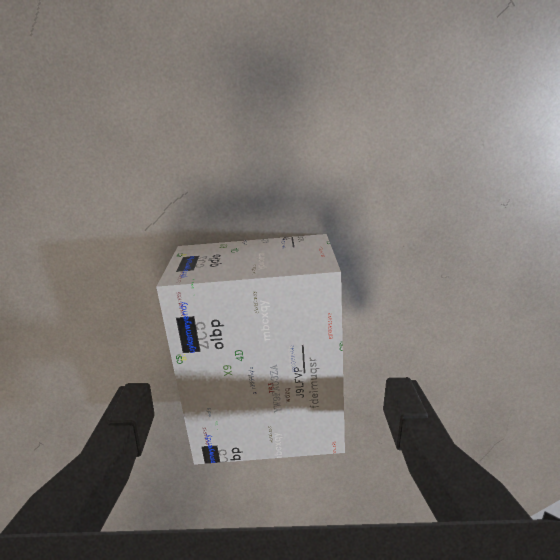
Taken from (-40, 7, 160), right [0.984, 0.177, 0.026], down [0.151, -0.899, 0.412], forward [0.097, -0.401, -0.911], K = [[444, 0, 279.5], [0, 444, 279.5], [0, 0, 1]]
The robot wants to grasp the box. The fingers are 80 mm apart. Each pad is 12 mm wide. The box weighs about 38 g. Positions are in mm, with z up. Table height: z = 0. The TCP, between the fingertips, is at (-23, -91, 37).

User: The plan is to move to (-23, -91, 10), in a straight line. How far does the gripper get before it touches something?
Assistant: All the way
